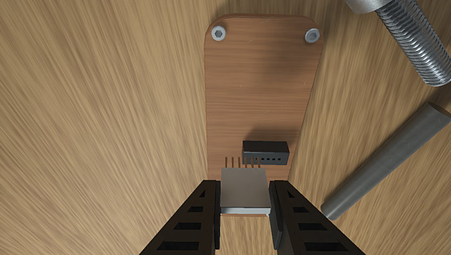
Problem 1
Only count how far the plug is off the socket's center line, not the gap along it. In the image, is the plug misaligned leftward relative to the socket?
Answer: Yes

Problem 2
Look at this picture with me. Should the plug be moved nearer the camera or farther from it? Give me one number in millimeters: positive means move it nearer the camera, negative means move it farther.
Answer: -12 mm

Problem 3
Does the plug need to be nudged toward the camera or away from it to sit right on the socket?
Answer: Away from it

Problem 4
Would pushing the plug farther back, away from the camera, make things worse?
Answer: No
